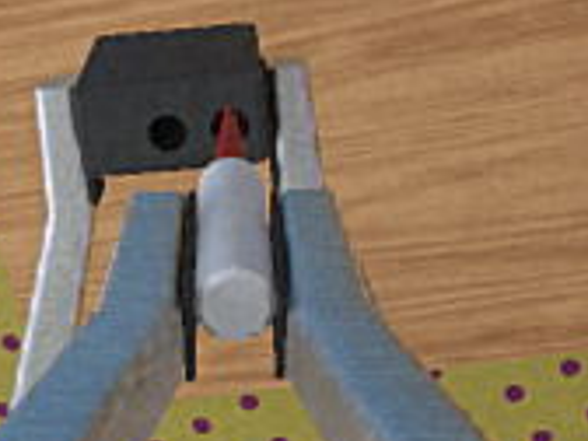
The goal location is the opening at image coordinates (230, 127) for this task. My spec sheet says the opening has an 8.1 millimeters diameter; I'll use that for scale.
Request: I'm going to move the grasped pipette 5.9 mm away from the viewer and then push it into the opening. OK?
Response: Yes. It's already straight, so go ahead.
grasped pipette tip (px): (229, 107)
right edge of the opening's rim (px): (249, 127)
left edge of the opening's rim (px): (210, 127)
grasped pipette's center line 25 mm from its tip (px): (230, 152)
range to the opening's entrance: 21.2 cm
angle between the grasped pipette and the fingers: 5°
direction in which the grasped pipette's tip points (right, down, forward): [-0.05, -0.45, 0.89]
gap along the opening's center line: 5.1 mm
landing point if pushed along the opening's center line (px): (229, 99)
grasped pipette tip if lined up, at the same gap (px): (230, 136)
